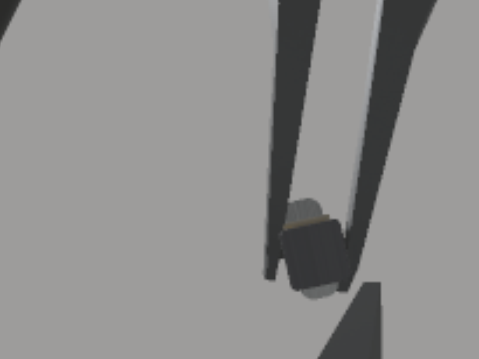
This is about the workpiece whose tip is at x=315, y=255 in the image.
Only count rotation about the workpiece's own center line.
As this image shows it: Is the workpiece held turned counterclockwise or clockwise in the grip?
counterclockwise
